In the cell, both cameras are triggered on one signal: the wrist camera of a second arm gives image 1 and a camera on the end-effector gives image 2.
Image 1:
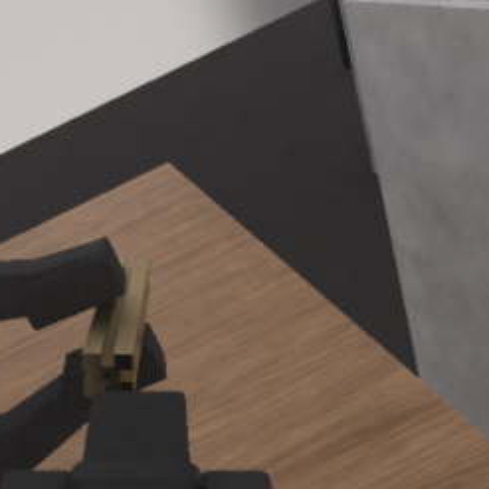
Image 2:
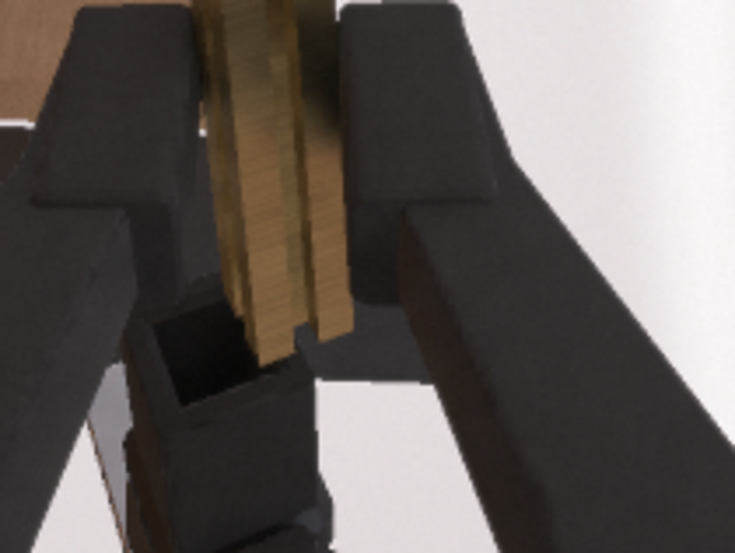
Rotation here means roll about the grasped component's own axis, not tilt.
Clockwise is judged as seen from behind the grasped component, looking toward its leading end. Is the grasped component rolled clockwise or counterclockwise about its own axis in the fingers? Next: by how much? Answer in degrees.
Counterclockwise, 23°

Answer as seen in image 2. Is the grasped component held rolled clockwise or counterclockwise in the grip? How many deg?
Counterclockwise, 23°
